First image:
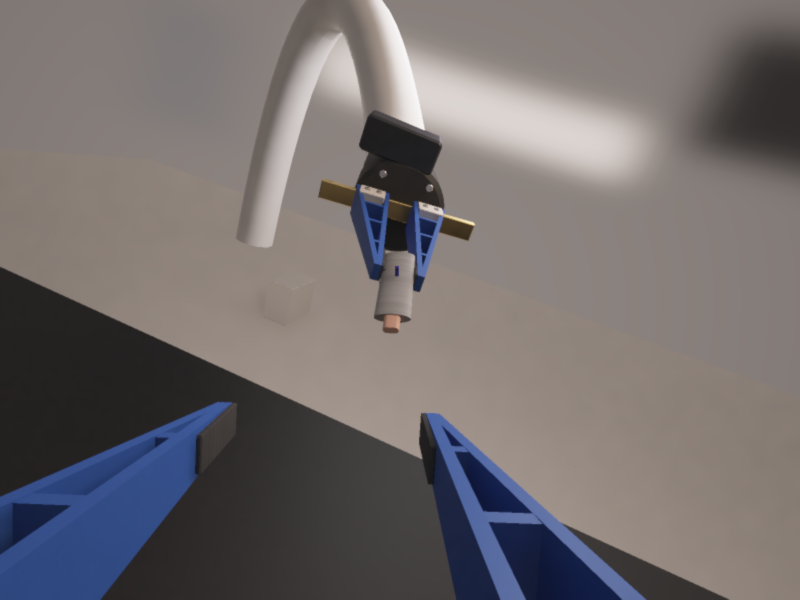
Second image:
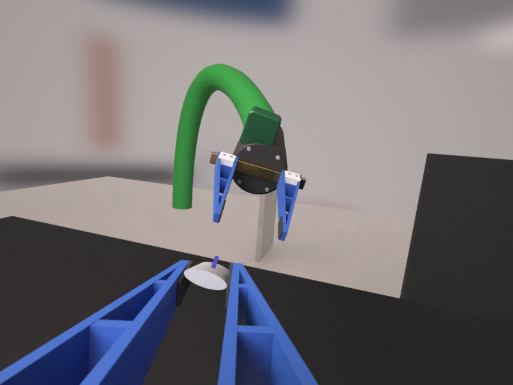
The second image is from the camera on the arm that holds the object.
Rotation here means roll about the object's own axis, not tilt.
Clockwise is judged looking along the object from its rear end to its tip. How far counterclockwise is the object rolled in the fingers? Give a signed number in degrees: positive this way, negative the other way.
-16

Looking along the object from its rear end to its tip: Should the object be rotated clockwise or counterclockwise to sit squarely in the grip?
counterclockwise

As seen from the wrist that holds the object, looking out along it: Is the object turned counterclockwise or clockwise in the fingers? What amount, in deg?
16° clockwise

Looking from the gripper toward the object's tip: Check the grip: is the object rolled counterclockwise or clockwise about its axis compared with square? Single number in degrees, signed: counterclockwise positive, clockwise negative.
-16
